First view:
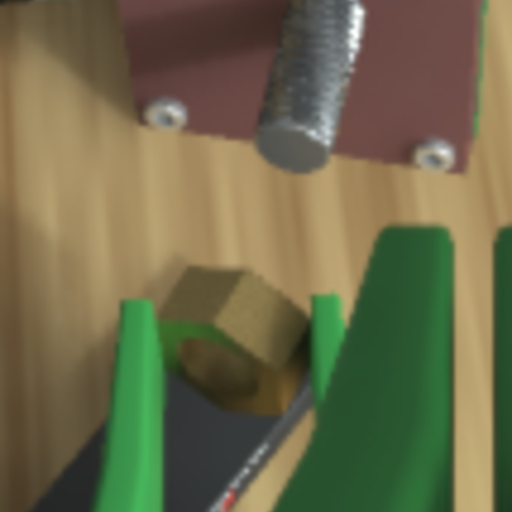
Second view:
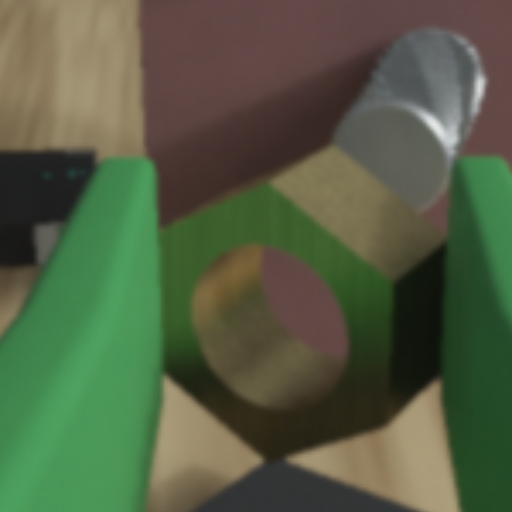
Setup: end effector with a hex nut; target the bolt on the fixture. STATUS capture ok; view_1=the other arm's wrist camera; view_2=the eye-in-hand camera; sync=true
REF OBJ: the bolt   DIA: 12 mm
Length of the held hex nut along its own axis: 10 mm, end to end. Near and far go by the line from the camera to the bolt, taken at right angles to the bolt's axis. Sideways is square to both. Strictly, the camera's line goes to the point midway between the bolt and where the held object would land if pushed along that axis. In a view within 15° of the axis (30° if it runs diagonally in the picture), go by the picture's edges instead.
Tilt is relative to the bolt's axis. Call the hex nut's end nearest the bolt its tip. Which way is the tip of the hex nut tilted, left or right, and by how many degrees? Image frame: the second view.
Right, 15 degrees

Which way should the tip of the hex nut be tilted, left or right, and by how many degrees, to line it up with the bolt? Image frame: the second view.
Left, 15 degrees

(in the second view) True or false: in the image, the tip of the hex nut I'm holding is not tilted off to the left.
True
